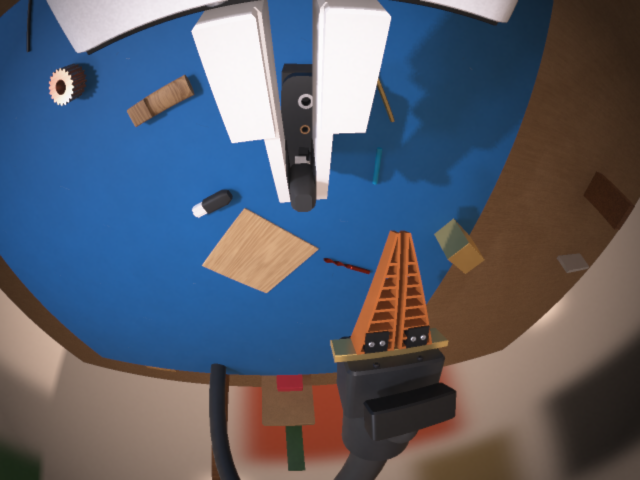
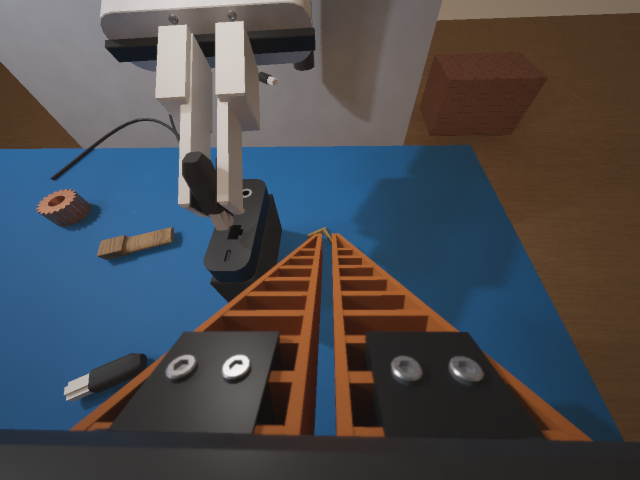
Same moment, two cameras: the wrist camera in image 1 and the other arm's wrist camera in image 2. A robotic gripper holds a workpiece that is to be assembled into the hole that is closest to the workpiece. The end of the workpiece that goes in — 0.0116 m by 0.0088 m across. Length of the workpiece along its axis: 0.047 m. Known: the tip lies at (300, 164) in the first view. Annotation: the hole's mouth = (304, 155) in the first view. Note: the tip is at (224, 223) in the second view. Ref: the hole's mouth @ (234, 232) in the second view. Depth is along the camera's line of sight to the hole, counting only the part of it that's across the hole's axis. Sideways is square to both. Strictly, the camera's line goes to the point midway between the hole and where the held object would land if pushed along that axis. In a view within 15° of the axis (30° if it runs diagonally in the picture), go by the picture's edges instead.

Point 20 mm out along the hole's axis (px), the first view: (305, 170)
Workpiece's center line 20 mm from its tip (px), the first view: (301, 178)
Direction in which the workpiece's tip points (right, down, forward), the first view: [-0.09, -0.63, 0.77]
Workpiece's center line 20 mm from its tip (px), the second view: (212, 199)
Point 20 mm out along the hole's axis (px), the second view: (223, 212)
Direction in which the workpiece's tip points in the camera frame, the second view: [0.04, 0.64, 0.76]
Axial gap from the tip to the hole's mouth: 10.5 mm
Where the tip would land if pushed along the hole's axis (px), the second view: (230, 233)
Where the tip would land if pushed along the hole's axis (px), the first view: (300, 157)
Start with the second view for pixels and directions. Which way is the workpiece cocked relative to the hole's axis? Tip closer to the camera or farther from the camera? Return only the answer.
Closer
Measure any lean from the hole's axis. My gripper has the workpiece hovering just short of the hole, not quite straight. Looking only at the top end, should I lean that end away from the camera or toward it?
Toward the camera.
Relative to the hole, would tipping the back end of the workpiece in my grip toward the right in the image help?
No
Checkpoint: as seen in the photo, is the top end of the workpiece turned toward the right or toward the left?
right
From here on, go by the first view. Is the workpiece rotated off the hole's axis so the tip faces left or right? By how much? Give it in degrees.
0°
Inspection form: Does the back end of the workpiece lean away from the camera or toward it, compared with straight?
The back end leans 5° toward the camera.
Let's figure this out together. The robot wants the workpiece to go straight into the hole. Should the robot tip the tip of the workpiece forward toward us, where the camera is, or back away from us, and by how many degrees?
Forward toward us, 5 degrees.
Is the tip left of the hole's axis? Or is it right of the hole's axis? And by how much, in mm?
2.7 mm left
